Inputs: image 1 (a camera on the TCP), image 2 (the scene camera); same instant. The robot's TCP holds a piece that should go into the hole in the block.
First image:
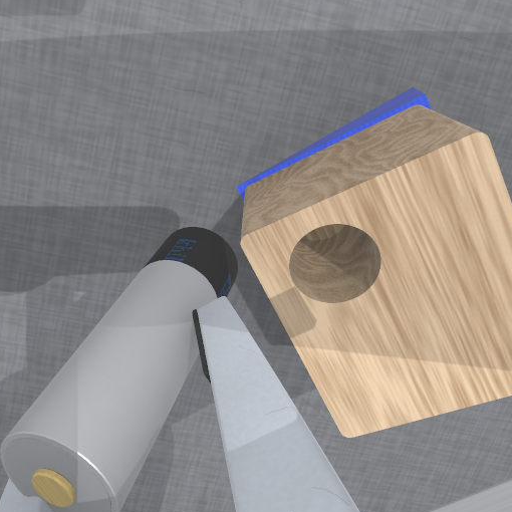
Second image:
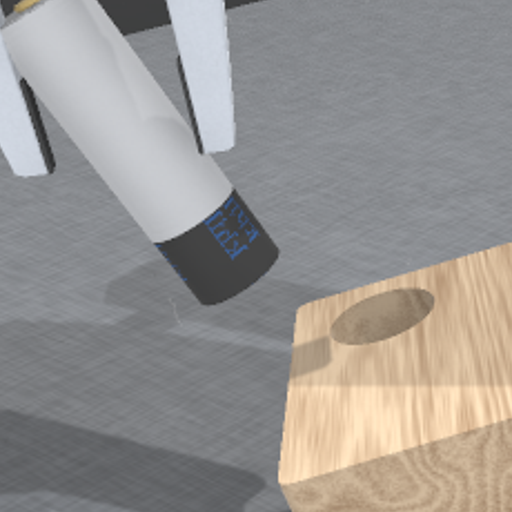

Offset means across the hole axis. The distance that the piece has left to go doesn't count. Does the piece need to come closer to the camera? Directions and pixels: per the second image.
Yes.
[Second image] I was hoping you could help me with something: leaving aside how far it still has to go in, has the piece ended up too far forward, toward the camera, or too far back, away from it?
back
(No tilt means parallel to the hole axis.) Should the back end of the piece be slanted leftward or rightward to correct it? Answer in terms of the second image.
It should be slanted rightward.
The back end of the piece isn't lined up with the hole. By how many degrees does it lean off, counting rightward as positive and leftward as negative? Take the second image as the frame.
-13.2°
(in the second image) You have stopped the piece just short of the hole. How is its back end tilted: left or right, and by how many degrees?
Left, 13.2°
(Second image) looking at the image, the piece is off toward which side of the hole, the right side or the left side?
the left side
